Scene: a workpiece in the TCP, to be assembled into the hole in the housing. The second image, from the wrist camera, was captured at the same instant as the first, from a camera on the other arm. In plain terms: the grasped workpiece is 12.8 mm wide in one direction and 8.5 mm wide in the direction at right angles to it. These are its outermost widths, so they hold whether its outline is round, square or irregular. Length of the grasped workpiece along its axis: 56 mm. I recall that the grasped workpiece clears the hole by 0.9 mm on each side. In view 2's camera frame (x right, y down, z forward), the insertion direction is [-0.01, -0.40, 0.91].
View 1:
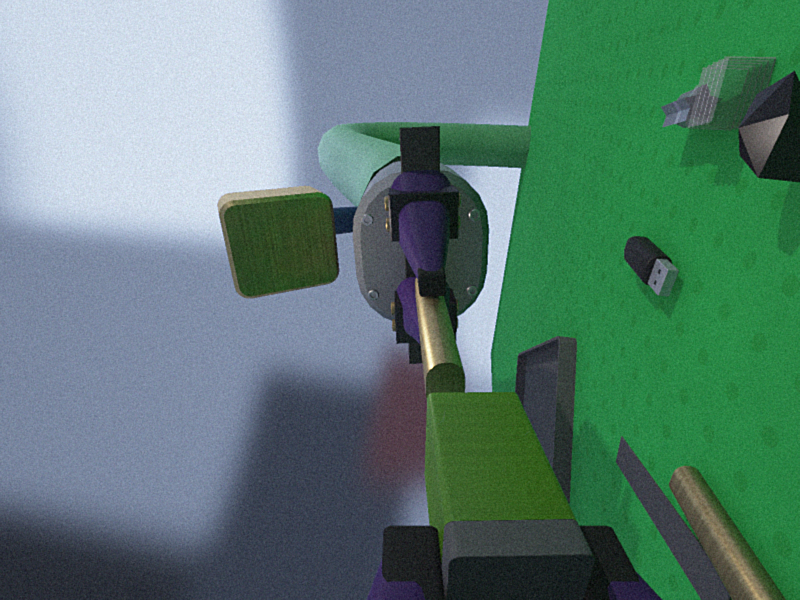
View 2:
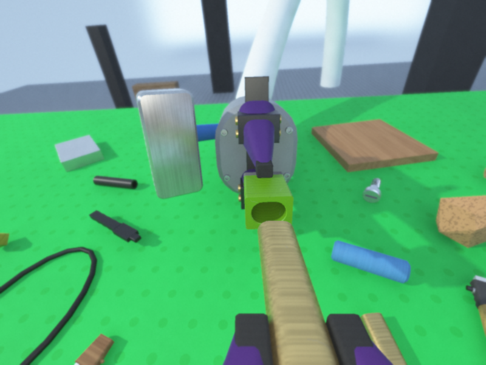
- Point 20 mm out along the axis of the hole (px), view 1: (453, 373)
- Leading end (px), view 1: (445, 387)
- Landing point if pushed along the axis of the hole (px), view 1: (456, 440)

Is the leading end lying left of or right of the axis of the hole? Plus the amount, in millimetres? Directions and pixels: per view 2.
Right, 1 mm

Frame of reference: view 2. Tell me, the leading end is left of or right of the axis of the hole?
Right
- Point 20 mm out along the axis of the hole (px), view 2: (275, 244)
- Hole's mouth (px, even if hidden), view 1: (468, 437)

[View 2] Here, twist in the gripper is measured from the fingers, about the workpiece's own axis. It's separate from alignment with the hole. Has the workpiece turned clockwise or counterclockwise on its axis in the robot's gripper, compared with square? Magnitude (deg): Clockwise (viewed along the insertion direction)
0 degrees
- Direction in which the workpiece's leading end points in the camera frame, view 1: [0.01, 0.41, -0.91]
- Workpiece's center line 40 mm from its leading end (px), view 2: (301, 350)
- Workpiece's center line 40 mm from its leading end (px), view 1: (431, 308)

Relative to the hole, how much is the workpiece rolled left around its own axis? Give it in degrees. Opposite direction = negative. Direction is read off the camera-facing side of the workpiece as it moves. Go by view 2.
-3

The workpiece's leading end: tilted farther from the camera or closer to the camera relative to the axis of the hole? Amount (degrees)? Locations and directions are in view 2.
Closer, 1 degree
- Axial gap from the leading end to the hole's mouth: 16 mm
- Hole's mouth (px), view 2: (268, 213)

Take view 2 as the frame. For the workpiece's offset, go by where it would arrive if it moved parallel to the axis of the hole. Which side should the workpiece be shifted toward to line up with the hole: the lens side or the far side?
the far side

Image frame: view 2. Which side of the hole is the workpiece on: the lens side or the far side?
the lens side
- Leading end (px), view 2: (275, 230)
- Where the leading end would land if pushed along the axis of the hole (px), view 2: (270, 208)

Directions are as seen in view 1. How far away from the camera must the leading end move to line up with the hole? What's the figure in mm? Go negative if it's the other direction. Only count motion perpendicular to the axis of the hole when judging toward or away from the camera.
0
